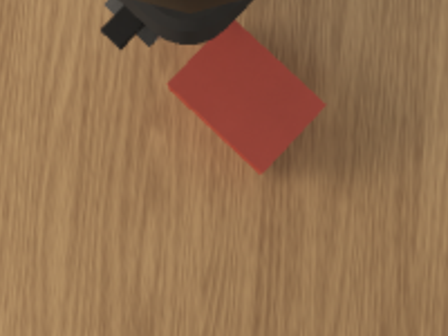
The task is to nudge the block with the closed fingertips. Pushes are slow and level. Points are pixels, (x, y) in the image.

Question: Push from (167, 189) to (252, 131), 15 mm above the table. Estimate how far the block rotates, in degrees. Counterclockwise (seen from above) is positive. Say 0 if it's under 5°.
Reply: 15
